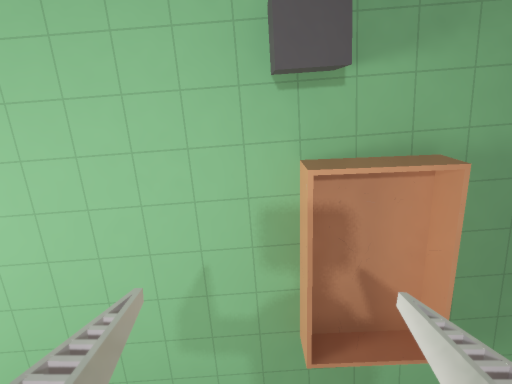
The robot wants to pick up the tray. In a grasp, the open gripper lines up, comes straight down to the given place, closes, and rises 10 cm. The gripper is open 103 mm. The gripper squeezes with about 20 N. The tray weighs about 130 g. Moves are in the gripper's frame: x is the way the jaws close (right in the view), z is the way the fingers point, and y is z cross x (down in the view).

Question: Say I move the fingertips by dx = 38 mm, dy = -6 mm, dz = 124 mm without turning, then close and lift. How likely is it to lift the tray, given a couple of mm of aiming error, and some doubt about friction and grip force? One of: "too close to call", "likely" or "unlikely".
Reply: likely

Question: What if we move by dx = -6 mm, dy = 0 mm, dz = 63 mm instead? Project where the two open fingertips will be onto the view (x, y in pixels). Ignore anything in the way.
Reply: (165, 232) and (341, 236)

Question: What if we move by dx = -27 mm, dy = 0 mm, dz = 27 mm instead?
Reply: (105, 261) and (319, 265)

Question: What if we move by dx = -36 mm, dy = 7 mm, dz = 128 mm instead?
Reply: (148, 207) and (281, 210)
